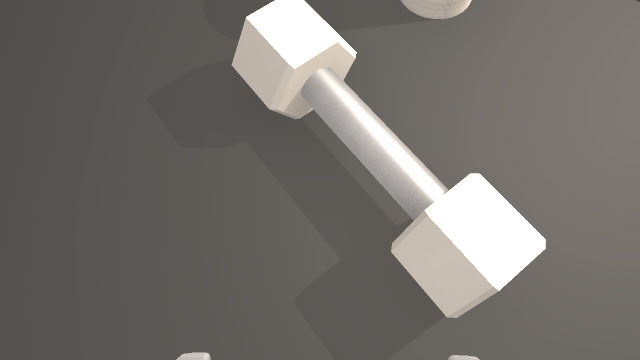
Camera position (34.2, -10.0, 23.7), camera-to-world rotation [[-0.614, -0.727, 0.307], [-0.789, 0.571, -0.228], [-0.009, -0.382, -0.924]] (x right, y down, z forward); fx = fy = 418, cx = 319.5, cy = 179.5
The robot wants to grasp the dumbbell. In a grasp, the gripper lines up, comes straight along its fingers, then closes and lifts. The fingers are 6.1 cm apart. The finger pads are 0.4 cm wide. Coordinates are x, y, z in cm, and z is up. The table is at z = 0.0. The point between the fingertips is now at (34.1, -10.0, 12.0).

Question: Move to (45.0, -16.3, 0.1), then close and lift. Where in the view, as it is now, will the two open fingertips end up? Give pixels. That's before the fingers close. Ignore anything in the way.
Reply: (249, 140) and (346, 141)

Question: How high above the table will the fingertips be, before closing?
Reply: 0.1 cm

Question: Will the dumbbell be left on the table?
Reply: Yes.
